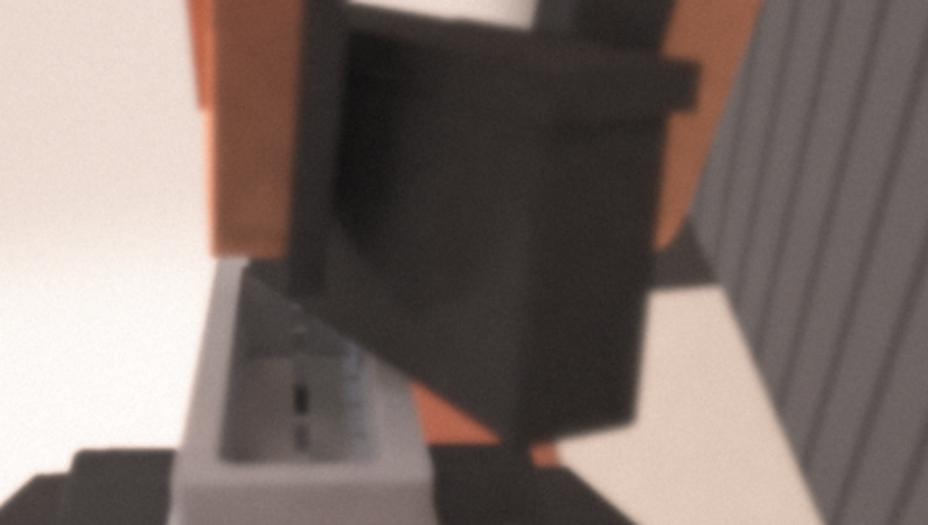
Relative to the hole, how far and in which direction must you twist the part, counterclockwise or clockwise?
Twist it 25° clockwise.
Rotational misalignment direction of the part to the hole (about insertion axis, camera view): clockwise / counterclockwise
counterclockwise
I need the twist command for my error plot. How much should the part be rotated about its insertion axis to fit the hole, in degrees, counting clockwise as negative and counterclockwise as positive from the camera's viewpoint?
-25°
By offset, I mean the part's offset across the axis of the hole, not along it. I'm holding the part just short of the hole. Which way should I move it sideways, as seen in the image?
Left.
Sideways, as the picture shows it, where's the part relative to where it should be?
Too far right
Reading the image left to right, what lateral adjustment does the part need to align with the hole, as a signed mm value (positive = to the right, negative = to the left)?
-5.8 mm
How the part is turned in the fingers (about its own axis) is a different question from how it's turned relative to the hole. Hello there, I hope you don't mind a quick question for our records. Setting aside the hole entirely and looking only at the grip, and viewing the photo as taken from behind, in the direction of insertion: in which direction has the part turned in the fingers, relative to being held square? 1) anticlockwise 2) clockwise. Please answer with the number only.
1
